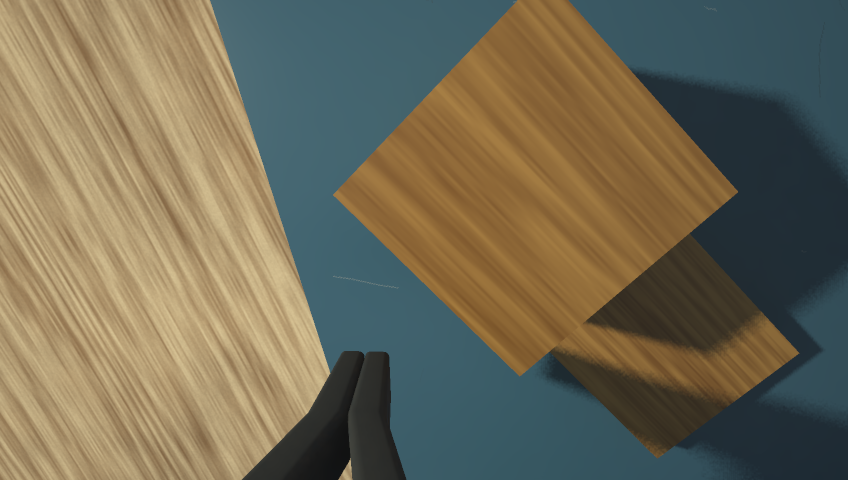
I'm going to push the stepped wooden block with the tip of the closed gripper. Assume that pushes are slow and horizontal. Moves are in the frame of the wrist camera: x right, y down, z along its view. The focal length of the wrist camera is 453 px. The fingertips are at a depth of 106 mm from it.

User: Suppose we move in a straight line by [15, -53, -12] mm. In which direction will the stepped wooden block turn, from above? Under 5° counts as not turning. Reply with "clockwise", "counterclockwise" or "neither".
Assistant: clockwise

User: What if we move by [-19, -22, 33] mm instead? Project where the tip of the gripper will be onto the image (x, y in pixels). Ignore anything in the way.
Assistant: [318, 272]

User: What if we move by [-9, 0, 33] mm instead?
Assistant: [351, 343]

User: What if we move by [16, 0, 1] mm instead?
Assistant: [434, 374]

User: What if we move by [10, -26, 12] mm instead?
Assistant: [411, 262]

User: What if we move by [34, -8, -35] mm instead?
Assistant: [556, 394]
